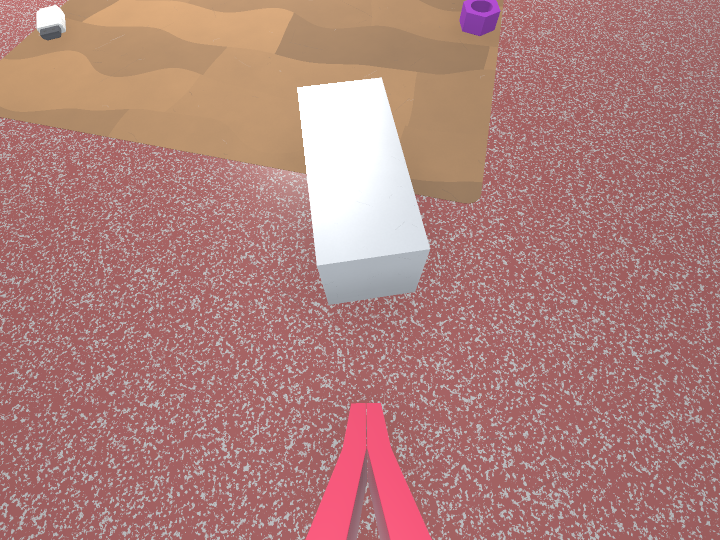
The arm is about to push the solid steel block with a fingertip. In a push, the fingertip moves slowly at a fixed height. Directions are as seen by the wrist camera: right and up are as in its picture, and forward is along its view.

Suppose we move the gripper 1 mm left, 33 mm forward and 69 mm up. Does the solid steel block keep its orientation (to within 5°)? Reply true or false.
true

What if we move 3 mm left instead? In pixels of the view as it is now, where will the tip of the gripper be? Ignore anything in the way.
(360, 416)

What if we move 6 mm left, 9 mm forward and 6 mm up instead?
(352, 393)
